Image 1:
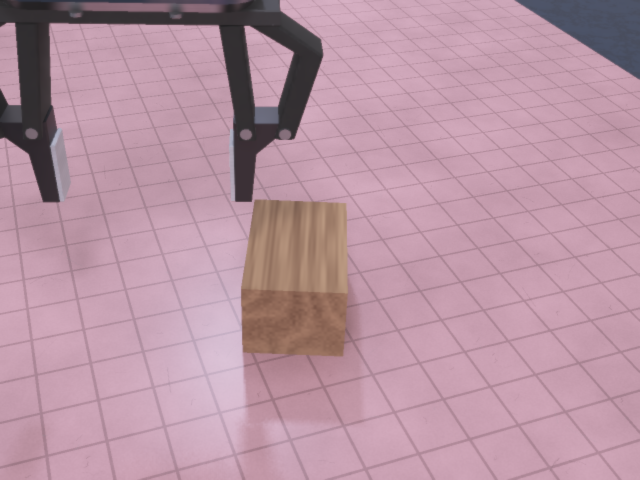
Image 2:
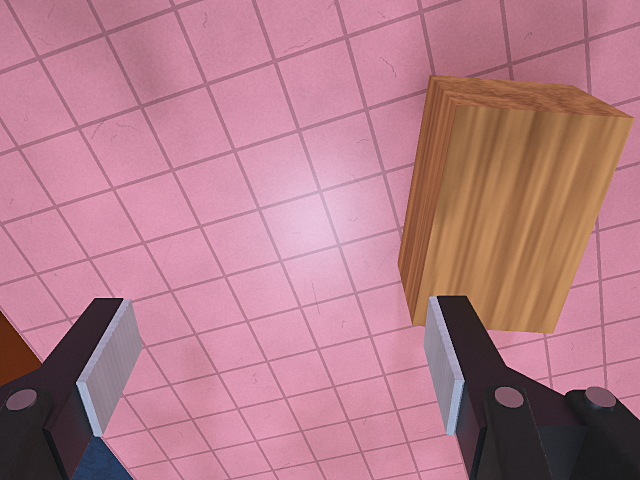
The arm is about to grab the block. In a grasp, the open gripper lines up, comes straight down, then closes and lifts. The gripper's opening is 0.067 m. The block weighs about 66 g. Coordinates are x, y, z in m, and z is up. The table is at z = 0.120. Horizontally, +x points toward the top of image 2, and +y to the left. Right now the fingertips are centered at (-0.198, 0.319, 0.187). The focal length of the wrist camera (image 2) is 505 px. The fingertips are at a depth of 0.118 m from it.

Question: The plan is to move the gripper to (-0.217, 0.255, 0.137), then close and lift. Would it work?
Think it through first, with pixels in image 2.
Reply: Open fingertips: (385, 273) and (584, 272)
Their height above the table: 0.017 m
Way in: clear.
The fingers overlap it by 0.019 m from their tips.
Width at the pads: 0.044 m
Once gripped, the pads press on it head-on.
Weight: about 66 g
Center of mass: (492, 205), 0.027 m horizontally from the middle of where it's gripped
The pads can hold that.
Answer: Yes.
